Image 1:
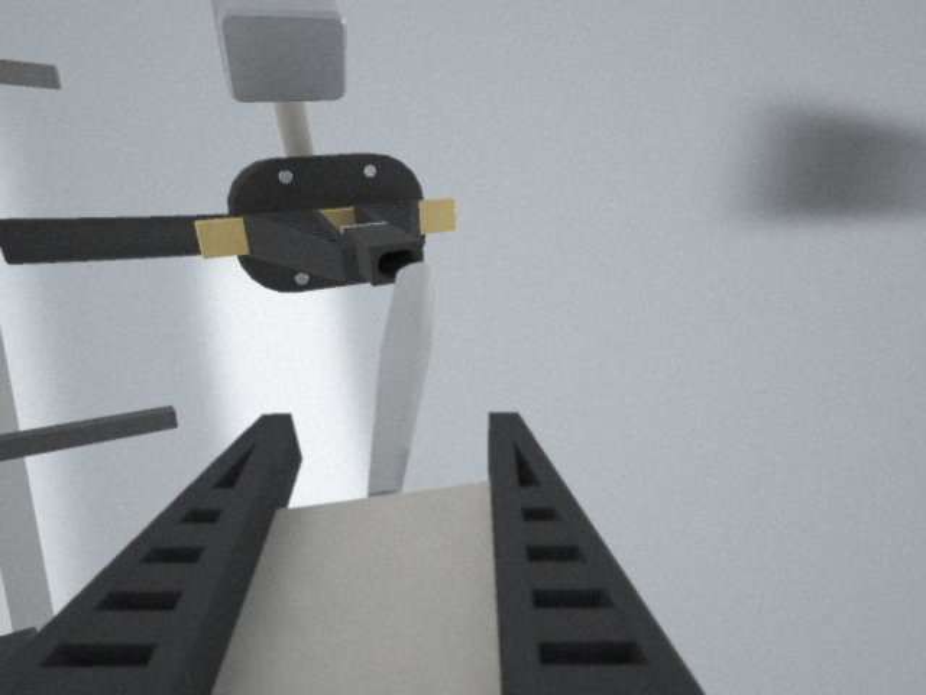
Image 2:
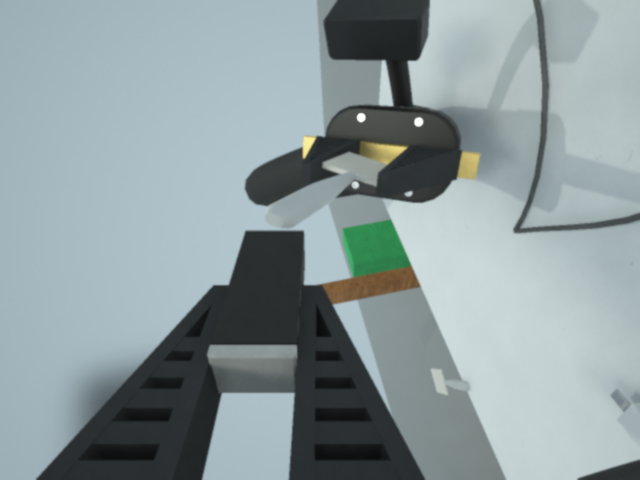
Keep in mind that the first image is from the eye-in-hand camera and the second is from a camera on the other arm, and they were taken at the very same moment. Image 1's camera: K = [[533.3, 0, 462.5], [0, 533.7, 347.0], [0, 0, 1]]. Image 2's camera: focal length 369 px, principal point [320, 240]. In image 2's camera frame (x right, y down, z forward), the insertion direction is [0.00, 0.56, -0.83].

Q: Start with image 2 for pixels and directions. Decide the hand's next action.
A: Swing the held spatula handle's tail end 25° to the left and 8° toward the viewer, pivoting on its leading end. Roll it 11° clockwise, as seen from its tail end. Move the held spatula handle 1.9 mm to the right. Then guide it straight in.

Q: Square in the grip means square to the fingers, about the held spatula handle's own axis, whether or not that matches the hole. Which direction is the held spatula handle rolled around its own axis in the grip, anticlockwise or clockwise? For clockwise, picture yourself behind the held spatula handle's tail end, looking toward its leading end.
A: anticlockwise
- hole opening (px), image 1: [398, 263]
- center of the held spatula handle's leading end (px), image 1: [418, 269]
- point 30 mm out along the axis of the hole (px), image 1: [437, 291]
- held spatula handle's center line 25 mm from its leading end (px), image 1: [410, 322]
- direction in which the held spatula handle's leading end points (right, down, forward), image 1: [0.00, -0.56, 0.83]
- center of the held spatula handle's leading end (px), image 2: [274, 220]
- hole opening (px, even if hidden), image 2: [276, 246]
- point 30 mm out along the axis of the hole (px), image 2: [285, 193]
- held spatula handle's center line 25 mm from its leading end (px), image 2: [309, 199]
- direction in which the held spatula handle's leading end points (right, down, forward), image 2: [-0.38, 0.33, -0.86]
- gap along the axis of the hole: 12.1 mm
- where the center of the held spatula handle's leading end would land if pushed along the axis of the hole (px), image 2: [269, 244]
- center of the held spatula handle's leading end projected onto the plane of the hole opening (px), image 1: [404, 260]

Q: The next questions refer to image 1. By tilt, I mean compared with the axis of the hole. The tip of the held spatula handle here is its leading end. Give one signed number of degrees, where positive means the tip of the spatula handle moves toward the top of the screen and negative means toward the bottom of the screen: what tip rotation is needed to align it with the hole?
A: -13

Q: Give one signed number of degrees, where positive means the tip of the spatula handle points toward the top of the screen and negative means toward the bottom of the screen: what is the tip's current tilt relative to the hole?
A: 13
